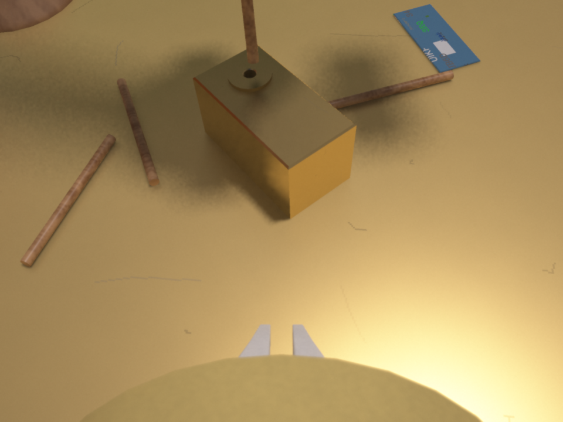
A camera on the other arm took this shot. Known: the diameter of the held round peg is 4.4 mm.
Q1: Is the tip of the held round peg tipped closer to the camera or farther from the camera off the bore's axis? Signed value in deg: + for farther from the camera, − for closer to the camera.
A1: -18
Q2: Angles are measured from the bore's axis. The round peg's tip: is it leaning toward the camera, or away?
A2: toward
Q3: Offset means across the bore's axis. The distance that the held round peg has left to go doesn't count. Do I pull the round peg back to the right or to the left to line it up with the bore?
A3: left
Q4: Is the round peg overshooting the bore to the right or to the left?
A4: right
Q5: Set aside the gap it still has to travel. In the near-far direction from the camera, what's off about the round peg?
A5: It's too near the camera.
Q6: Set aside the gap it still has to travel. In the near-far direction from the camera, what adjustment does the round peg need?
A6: Move it farther from the camera.
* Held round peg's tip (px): (253, 61)
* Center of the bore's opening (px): (249, 73)
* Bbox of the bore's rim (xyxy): [243, 69, 256, 77]
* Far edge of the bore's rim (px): (249, 69)
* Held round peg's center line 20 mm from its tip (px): (247, 9)
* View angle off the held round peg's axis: 68°
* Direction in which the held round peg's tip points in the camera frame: [0.07, 0.78, 0.62]
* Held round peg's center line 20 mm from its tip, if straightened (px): (249, 17)
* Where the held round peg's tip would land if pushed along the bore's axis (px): (254, 74)
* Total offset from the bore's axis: 2.3 mm
